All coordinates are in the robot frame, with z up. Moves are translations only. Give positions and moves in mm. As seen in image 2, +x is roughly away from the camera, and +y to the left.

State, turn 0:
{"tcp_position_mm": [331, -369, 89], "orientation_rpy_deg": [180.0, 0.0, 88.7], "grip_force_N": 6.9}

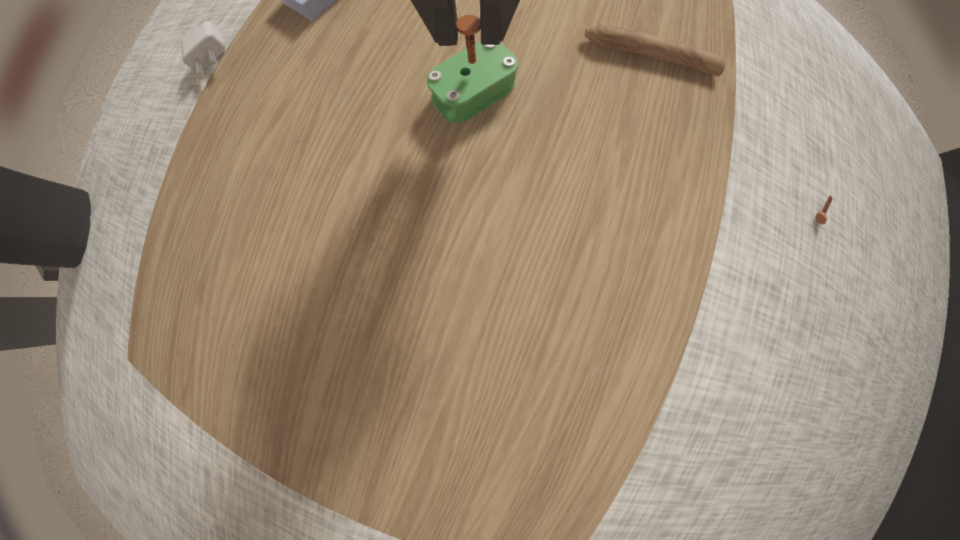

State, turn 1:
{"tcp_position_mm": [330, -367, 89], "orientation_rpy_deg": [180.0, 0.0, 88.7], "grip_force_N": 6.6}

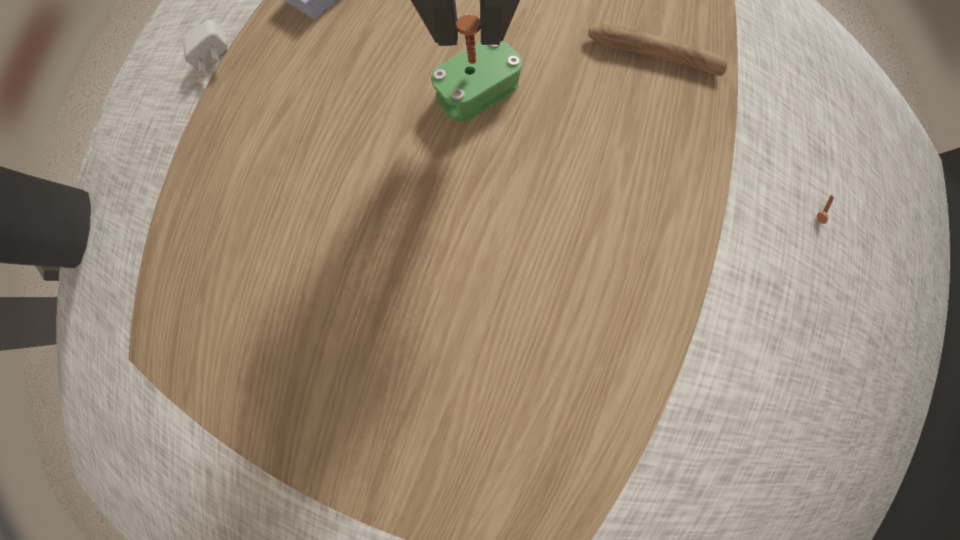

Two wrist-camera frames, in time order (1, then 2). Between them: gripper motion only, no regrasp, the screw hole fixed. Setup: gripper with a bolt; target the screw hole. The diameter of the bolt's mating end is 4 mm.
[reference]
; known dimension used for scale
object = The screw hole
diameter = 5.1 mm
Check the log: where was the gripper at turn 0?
[331, -369, 89]
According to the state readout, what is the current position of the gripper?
[330, -367, 89]
